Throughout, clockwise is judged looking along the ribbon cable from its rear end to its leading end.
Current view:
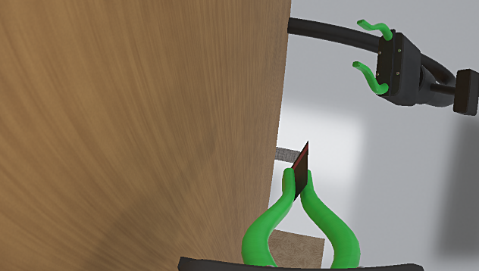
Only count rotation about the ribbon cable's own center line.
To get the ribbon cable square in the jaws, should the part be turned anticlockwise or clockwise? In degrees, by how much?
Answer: anticlockwise, 17 deg
